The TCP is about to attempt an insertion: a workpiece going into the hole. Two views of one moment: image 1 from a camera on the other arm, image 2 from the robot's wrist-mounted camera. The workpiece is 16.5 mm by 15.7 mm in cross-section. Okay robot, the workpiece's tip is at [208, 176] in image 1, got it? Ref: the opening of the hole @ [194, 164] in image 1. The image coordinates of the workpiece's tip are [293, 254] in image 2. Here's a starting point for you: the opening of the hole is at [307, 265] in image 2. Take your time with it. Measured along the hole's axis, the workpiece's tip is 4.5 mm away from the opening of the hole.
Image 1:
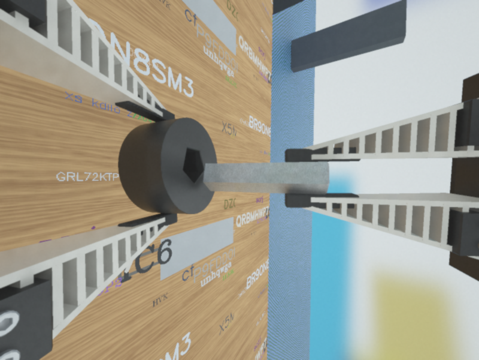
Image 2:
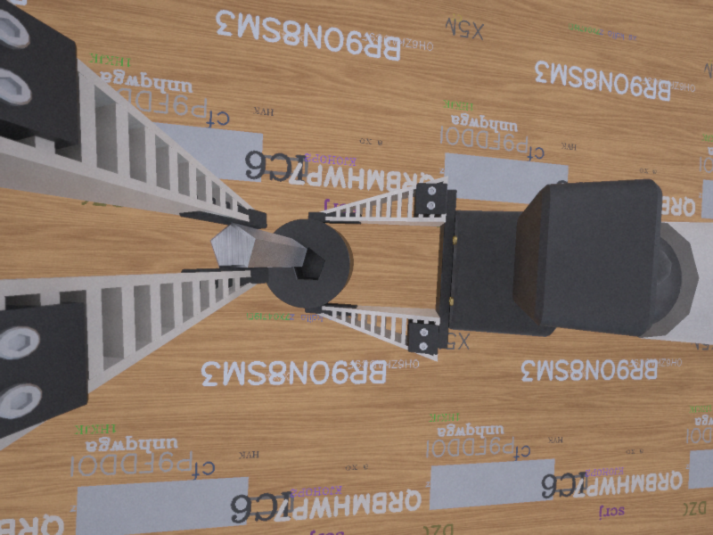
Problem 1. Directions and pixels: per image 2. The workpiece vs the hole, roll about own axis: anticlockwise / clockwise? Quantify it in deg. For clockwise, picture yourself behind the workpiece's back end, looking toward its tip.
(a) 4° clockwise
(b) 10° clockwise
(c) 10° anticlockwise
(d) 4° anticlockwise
d
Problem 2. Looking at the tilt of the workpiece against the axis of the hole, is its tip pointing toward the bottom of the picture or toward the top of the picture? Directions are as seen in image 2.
Down
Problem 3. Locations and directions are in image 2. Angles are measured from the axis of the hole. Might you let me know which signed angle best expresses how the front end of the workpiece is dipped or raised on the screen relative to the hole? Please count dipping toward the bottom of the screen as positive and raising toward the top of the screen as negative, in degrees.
+2°
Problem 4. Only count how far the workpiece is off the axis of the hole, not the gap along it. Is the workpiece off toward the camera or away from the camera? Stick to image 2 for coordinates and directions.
away from the camera
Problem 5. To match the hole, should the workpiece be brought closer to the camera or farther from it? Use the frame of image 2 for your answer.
Closer
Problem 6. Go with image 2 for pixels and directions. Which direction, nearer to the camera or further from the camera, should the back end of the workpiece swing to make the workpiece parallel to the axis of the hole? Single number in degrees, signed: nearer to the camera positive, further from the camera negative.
2
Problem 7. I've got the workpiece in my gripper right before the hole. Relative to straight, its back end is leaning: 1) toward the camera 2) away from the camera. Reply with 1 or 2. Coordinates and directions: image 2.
2
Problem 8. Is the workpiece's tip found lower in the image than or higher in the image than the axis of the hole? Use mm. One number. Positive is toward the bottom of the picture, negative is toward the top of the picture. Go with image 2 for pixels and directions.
-7
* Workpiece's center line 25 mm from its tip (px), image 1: [250, 176]
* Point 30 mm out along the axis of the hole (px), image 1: [246, 161]
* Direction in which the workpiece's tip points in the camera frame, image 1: [-0.95, -0.01, 0.30]
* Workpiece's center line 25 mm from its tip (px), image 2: [275, 252]
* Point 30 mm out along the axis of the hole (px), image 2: [291, 267]
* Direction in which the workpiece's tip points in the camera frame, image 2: [0.10, -0.01, 1.00]
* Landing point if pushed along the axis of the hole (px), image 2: [295, 254]
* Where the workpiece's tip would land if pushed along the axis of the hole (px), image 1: [201, 176]
